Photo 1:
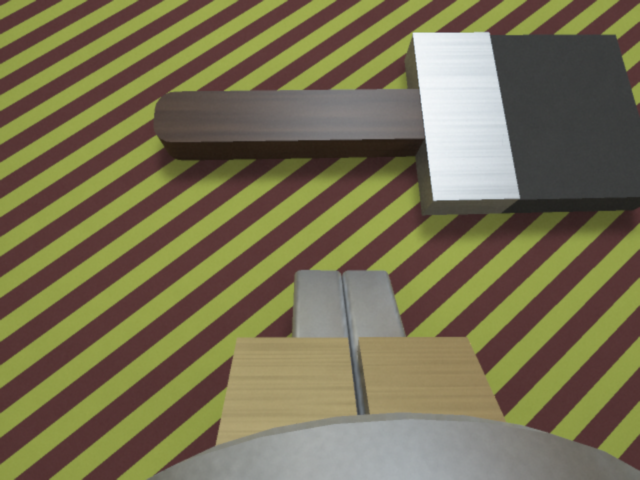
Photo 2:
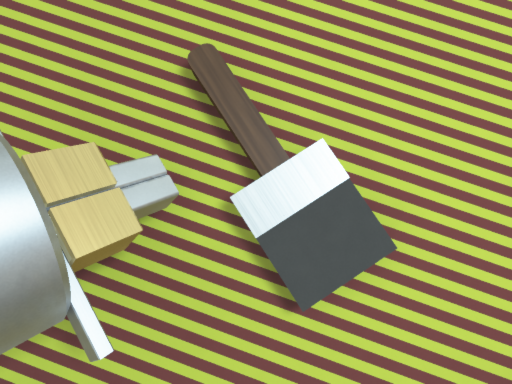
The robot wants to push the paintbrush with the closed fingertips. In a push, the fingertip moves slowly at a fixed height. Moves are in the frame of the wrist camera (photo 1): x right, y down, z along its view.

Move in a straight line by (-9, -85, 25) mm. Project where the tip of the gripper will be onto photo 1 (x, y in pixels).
(309, 41)

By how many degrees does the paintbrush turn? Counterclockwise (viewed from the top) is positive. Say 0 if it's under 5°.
-32
